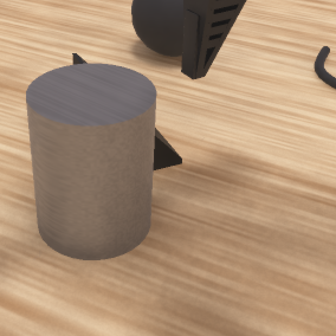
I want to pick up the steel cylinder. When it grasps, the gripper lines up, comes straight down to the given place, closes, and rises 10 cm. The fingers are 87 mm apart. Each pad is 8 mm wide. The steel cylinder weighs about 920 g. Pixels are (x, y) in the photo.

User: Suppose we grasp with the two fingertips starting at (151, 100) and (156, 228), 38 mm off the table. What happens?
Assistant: It slips out as the fingers close.
